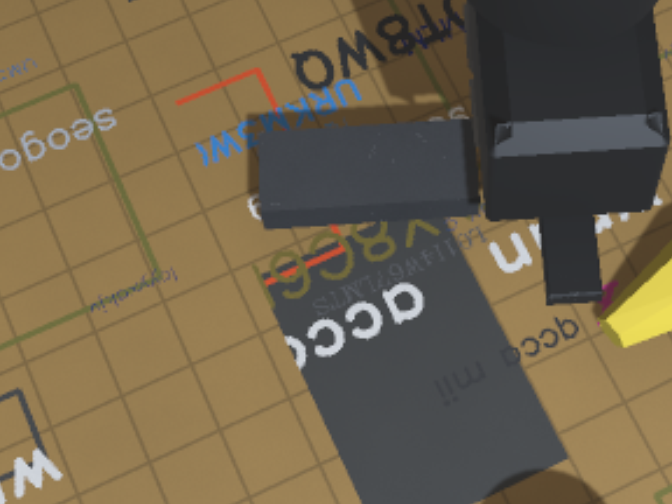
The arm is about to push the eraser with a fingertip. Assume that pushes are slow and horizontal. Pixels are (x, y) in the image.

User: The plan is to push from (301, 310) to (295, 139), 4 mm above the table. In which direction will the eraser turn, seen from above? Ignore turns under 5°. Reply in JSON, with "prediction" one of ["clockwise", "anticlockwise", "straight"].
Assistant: {"prediction": "clockwise"}
